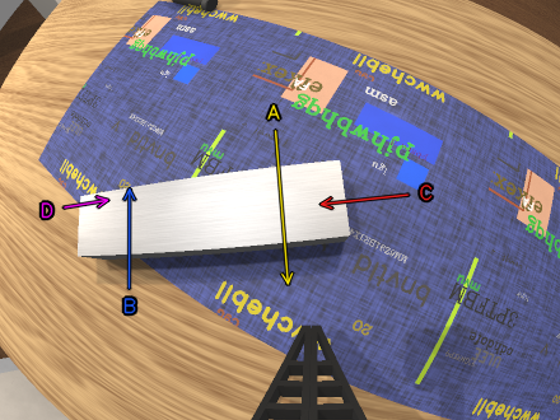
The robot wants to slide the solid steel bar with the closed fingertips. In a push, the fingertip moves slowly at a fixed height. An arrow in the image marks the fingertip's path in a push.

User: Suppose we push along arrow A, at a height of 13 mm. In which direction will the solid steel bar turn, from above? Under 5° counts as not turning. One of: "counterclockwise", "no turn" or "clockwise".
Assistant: clockwise
